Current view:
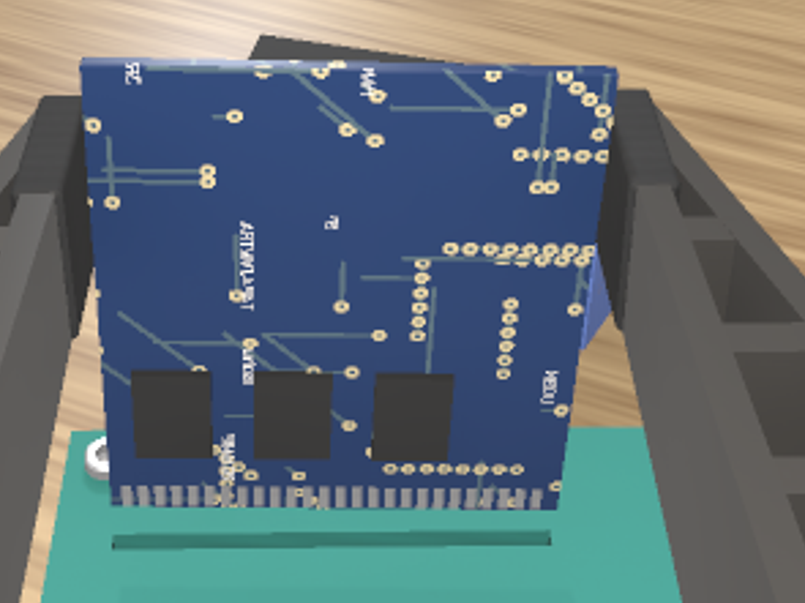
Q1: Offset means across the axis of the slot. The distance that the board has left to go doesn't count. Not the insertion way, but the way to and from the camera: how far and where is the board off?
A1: 1 mm too close to the camera

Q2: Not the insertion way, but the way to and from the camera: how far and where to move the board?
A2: 1 mm farther from the camera

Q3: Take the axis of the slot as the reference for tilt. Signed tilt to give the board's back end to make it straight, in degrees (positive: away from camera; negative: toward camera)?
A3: +2°

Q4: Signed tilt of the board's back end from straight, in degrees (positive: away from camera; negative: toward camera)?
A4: -2°

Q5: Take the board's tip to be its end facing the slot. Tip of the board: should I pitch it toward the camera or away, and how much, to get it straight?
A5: Toward, 2°
